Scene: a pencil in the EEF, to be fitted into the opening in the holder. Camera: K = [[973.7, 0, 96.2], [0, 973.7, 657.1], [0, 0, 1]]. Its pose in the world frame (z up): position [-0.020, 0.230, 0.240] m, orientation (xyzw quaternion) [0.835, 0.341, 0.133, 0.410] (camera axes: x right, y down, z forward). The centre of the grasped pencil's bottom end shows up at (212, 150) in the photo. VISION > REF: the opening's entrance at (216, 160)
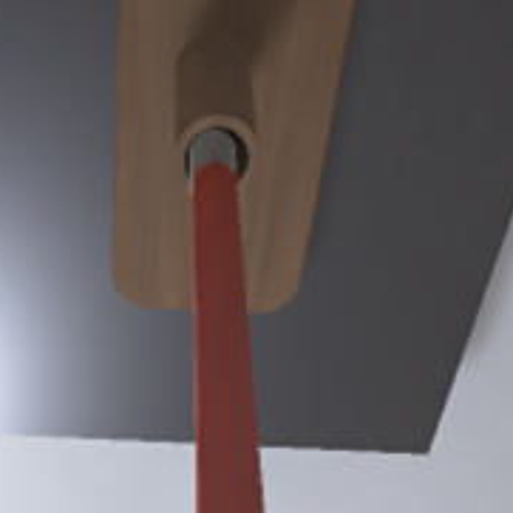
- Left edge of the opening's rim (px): (183, 164)
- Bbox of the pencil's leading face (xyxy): [195, 133, 228, 167]
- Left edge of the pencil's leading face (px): (195, 152)
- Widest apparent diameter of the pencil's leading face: 35 px
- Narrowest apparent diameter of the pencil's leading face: 32 px
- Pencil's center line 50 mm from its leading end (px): (219, 303)
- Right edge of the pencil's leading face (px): (228, 149)
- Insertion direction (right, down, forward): [0.06, -0.78, 0.63]
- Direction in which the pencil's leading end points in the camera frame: [0.06, -0.74, 0.67]
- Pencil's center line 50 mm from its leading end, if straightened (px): (218, 322)
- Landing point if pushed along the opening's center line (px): (211, 134)
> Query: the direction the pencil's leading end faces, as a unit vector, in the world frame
[0.04, -0.04, -1.00]
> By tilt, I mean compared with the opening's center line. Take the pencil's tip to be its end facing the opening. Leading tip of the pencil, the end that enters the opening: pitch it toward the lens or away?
Toward the lens
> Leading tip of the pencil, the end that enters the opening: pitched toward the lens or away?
Away
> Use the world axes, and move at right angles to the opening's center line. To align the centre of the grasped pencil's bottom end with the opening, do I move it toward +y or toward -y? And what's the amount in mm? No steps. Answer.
-y, 2 mm
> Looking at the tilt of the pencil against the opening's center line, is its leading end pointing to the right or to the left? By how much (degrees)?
0 degrees
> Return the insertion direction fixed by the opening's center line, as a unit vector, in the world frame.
[0.00, 0.00, -1.00]
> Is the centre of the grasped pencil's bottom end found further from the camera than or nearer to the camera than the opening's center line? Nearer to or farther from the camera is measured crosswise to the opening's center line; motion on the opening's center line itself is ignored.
Nearer
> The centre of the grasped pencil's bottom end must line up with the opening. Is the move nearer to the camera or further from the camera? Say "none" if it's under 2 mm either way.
Further
